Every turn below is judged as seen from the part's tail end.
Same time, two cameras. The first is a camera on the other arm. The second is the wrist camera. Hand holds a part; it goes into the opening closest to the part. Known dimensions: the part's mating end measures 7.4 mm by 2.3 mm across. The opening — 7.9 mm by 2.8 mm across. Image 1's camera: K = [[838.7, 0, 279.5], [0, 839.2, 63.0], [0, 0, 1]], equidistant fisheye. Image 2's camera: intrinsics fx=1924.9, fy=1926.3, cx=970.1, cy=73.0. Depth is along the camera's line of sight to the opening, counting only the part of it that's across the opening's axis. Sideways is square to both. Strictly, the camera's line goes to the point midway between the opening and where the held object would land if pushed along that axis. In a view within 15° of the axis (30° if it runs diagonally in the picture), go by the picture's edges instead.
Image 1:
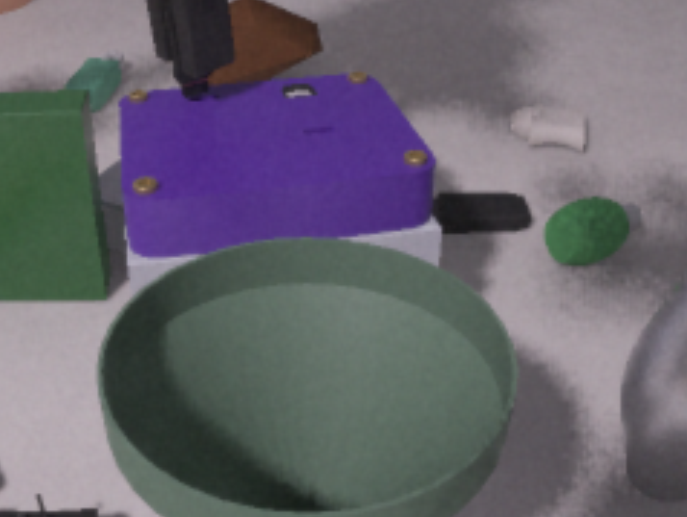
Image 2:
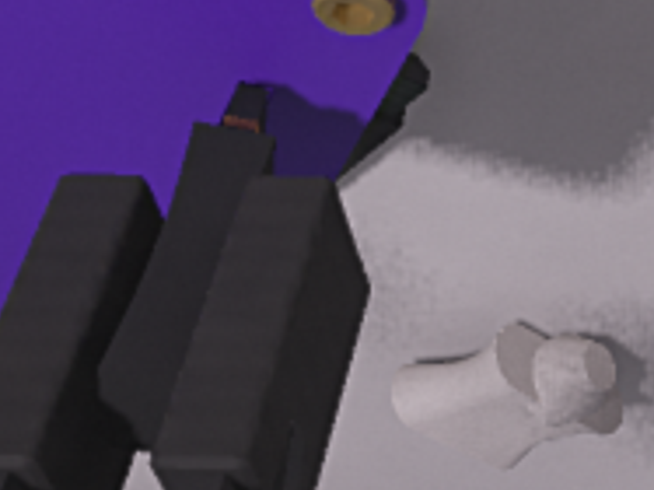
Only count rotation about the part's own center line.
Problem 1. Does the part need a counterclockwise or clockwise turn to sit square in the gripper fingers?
Counterclockwise

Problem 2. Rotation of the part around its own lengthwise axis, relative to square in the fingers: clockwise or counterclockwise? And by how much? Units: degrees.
Clockwise, 16°
